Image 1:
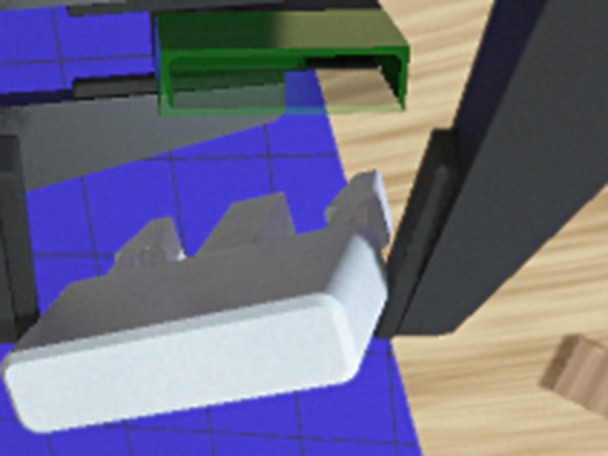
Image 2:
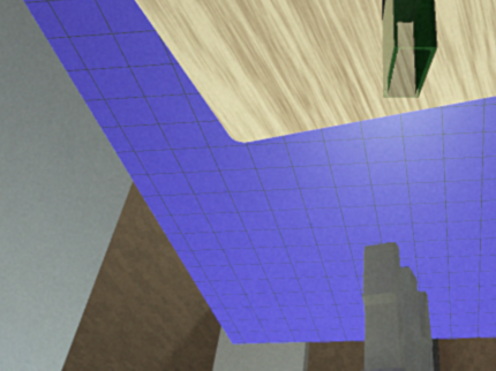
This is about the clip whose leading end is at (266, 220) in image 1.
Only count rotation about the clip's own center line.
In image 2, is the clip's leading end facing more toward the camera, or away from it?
away
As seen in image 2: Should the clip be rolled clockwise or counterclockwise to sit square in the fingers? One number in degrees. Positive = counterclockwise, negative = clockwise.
-18
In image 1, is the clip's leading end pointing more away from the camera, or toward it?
away
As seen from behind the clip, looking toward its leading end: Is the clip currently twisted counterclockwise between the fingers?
yes
